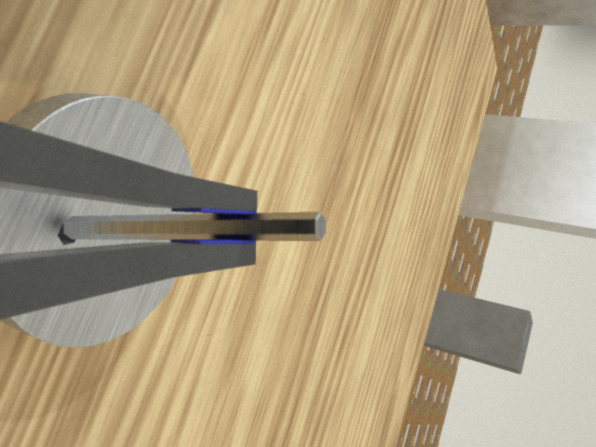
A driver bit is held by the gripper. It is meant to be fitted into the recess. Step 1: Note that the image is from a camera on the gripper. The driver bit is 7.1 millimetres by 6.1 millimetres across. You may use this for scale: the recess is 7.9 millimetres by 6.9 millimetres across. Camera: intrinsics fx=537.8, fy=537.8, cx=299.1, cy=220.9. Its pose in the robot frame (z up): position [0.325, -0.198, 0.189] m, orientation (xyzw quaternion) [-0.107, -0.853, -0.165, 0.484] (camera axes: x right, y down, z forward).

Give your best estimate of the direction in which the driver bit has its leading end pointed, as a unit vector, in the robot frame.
[0.13, 0.15, -0.98]
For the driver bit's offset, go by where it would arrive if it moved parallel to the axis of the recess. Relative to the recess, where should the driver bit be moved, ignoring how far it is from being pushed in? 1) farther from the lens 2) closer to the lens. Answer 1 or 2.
1
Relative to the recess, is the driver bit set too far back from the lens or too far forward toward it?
Too far forward toward the lens, 2.1 mm.
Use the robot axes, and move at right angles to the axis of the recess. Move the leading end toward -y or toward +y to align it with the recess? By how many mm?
2.7 mm +y
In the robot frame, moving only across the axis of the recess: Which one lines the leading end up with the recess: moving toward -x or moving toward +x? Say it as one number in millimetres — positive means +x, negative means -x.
-0.7
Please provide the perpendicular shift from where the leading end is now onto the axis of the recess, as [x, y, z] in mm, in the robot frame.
[-0.7, 2.7, 0.0]
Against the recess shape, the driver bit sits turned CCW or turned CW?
CCW
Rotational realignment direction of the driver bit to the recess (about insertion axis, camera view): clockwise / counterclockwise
clockwise
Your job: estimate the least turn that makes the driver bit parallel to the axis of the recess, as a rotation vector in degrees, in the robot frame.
[-9, 7, 0]
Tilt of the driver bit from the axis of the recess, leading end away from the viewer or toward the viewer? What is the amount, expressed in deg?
1° toward
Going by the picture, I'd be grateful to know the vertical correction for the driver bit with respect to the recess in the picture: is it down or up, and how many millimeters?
Down, 1.8 mm
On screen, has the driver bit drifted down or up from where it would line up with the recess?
Up
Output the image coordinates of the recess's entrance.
(68, 233)
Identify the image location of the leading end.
(71, 227)
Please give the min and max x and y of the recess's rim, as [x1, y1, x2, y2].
[58, 221, 79, 244]
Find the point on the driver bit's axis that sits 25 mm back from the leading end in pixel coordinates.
(135, 227)
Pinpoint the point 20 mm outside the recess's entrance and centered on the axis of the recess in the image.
(113, 246)
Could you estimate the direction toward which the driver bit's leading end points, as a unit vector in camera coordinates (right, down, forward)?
[-0.91, 0.01, 0.42]
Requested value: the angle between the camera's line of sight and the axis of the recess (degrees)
39
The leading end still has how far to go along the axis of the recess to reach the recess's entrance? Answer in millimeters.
2.8 mm
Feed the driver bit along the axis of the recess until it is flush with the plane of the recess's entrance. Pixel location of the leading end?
(65, 226)
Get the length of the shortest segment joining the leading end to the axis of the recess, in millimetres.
2.8
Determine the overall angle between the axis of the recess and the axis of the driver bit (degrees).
11
